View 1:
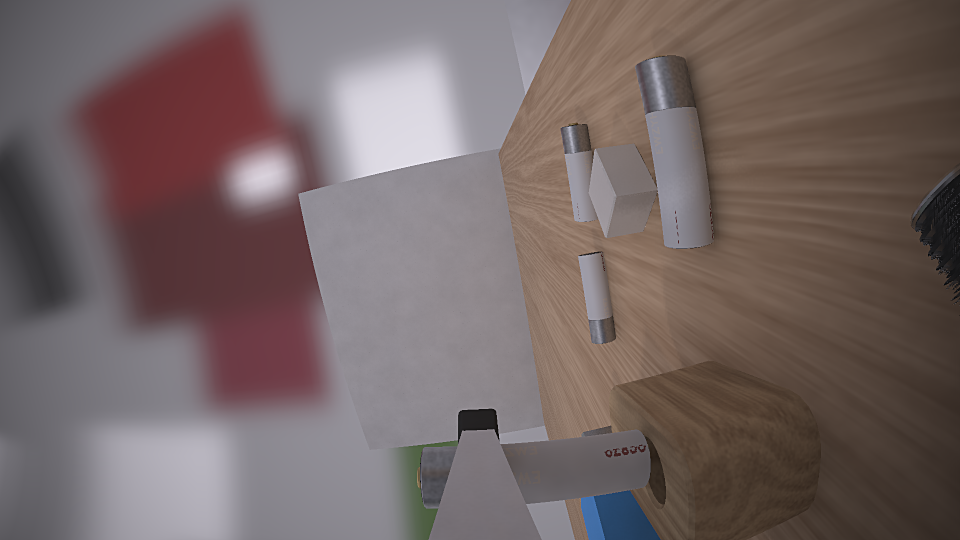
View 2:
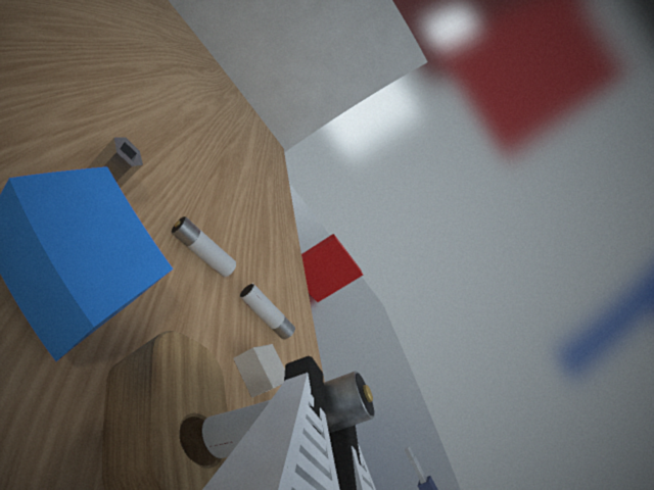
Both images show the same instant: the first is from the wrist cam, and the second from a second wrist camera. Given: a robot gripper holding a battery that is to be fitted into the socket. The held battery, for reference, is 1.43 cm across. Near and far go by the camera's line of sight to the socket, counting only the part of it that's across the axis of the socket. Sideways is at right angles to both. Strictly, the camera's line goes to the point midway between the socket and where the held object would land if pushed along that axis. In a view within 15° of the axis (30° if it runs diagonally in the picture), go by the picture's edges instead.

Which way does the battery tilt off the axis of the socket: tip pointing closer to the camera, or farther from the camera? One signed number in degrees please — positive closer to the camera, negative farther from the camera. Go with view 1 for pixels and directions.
-7
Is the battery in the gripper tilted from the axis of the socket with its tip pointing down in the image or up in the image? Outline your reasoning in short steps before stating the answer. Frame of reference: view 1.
Tip at [640, 458]
50 mm back along its center line: [424, 477]
If it were straight, that would be at [430, 496]
The difference has a component of 18.3 px up in the image
At about 4.18 px/mm, that's 18.3 / 4.18 = 4.4 mm
Its tail end leans asin(4.4 / 50) = 5° that way, so its tip points down in the image
Answer: down
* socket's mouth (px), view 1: [651, 472]
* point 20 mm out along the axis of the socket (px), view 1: [570, 493]
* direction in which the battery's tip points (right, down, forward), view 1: [1.00, -0.05, 0.02]
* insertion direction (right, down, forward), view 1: [0.98, -0.18, -0.03]
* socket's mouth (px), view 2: [202, 440]
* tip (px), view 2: [216, 437]
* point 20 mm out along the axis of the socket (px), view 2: [248, 423]
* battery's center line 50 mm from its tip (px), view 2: [365, 394]
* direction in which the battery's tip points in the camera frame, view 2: [-0.90, 0.41, 0.13]
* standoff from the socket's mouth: 2.3 mm
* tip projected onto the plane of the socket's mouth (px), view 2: [211, 438]
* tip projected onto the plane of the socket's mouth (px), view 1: [649, 455]
